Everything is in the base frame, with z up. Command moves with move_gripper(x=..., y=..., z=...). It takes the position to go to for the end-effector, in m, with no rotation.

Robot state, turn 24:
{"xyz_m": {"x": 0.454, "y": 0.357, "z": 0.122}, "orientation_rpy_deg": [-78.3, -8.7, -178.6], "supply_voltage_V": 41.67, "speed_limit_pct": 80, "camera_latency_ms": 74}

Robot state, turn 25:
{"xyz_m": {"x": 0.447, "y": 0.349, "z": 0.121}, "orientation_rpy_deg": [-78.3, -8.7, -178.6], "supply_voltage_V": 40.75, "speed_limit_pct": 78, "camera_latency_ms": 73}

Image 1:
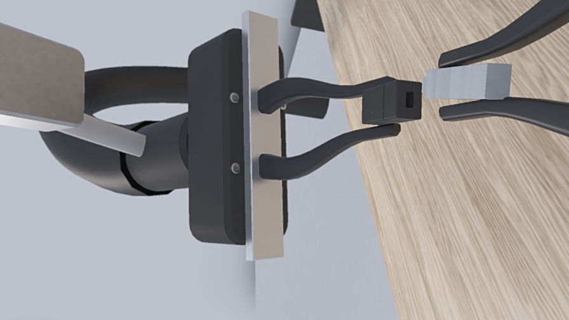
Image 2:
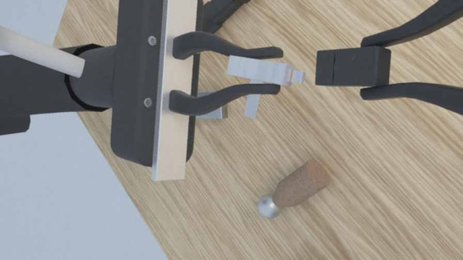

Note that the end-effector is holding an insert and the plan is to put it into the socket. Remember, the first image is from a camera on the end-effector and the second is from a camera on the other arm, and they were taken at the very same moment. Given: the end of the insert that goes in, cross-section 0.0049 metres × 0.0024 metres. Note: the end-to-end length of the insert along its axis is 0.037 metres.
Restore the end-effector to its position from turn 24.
move_gripper(x=0.454, y=0.357, z=0.122)

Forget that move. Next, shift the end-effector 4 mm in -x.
move_gripper(x=0.443, y=0.349, z=0.121)
